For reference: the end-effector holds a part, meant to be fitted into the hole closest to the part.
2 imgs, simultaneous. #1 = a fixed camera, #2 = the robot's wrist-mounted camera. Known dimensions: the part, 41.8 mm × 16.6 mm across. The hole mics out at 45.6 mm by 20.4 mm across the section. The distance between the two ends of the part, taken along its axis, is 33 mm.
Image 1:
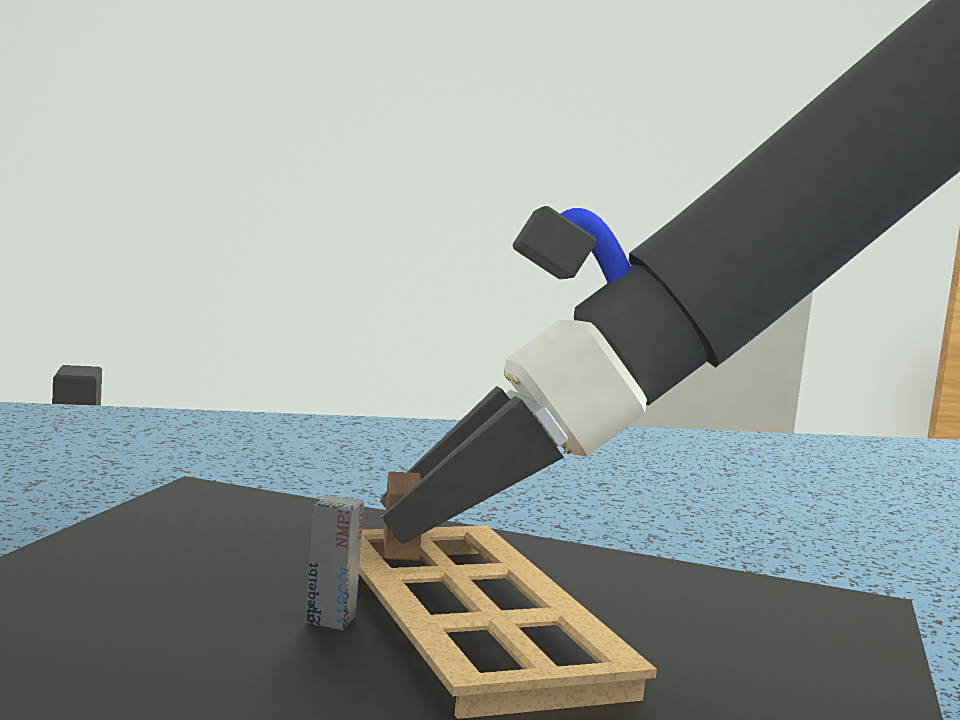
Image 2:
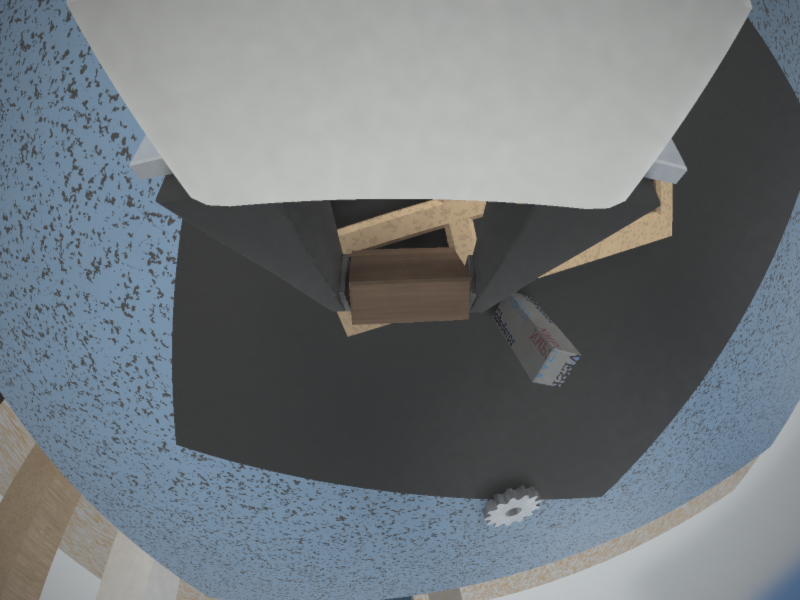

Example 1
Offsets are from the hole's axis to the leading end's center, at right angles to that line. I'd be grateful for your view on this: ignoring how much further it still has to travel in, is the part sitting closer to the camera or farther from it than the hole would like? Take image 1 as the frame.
closer
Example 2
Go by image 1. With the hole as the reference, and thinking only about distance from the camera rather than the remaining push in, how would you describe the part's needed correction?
Further from the camera
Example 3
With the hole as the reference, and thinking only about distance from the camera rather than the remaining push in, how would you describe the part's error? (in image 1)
Closer to the camera than the target
